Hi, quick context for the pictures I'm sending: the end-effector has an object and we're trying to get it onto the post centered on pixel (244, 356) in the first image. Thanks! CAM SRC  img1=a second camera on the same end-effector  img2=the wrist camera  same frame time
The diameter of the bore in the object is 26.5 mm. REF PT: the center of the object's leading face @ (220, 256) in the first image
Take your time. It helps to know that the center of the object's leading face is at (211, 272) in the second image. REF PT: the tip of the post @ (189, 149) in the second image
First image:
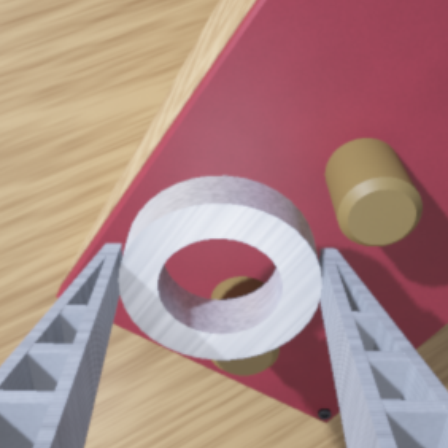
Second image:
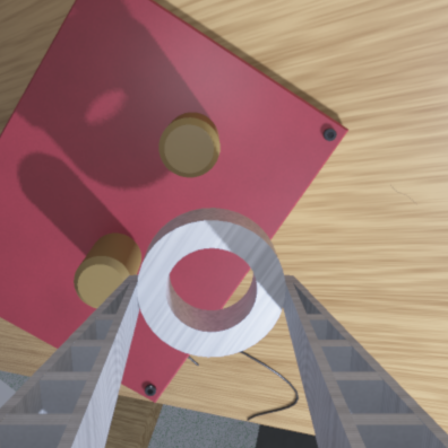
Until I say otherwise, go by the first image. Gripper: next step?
Move the object 5.5 mm to the right and 38.6 mm further from the camera. Then guide it straight on.
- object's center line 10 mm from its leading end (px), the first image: (219, 285)
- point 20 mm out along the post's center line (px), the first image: (245, 421)
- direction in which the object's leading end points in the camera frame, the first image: [0.02, -0.50, 0.86]
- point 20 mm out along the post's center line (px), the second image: (184, 163)
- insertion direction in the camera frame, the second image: [0.00, -0.17, 0.99]
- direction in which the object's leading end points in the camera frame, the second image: [-0.01, -0.17, 0.98]
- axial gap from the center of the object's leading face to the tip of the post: 5.4 mm
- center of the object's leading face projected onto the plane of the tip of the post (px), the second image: (211, 264)
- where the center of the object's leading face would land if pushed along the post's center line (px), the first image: (221, 241)
